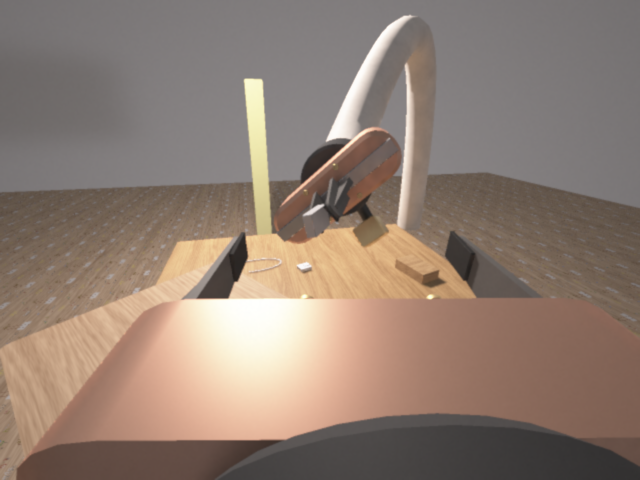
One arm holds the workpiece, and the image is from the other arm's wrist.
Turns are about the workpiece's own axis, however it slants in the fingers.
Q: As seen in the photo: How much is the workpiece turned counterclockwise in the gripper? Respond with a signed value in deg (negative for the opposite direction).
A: -28
